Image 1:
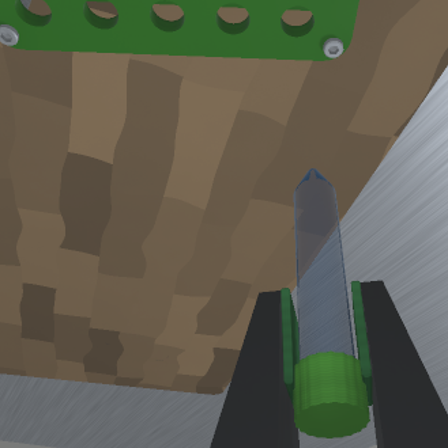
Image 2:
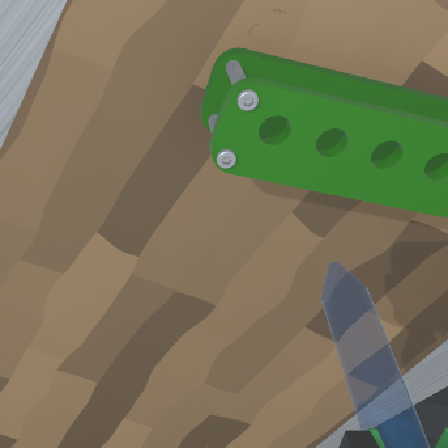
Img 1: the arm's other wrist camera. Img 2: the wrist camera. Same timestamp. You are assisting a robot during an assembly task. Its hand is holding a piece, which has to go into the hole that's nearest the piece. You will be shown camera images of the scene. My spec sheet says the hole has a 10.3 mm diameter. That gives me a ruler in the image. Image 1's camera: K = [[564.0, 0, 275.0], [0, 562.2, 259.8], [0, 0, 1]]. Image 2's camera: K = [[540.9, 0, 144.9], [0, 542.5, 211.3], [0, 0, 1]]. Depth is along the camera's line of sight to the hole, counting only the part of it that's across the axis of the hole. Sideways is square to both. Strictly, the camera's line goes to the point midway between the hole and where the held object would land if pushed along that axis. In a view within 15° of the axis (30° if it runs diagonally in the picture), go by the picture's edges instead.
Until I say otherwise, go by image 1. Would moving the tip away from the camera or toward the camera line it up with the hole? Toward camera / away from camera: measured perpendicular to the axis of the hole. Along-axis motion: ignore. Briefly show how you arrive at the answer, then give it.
Image 1: tip at [312, 172], hole at [297, 21]
Image 2: tip at [333, 265], hole at [275, 130]
Let g be the gap along the axis, d the offset away from image 1's camera, and s the offset to the right in image 1
s ≈ 0.8 mm
In image 1 it looks 33.1 mm out along the axis: 0.54 g + 0.84 d = 33.1
In image 2 it looks 32.1 mm out along the axis: 0.49 g - 0.72 d - 0.49 s = 32.1
Solving: g = 63.9 mm, d = -1.7 mm
So: away
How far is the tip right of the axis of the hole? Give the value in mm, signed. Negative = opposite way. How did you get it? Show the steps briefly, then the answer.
Tip at [312, 172], hole at [297, 21]
Gap along the axis ≈ 63.8 mm
Pushed straight in, it lands at [299, 17]
Its miss has a component of 2.8 px right
Scale that way ≈ 3.32 px/mm
Offset = 2.8 / 3.32 = 0.8 mm
So: +0.8
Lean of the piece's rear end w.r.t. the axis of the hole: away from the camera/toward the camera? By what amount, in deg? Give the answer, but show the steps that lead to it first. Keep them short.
If it were straight, the piece would be seen about 47° from end-on
It's seen about 37° from end-on
Its rear end leans 47 - 37 = 10° toward the camera, so its tip points away from the camera
So: toward, 10 degrees
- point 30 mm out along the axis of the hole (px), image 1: [302, 85]
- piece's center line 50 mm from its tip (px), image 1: [326, 347]
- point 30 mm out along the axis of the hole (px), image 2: [299, 179]
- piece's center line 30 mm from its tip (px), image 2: [378, 392]
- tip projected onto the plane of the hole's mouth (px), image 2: [271, 134]
